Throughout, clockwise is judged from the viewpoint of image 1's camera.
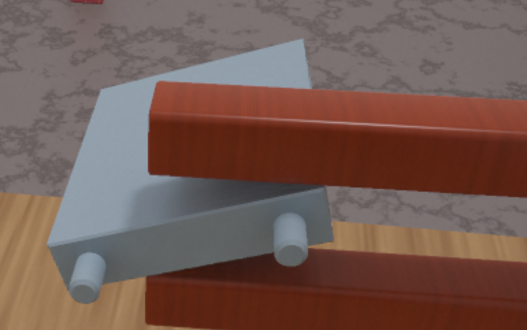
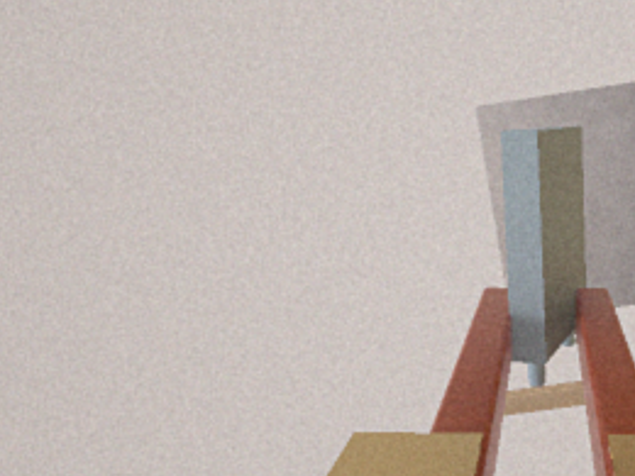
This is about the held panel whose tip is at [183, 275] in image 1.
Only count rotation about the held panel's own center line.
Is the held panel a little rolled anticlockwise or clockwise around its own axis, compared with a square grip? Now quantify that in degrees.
18° anticlockwise

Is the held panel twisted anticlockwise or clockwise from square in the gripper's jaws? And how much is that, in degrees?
18° anticlockwise
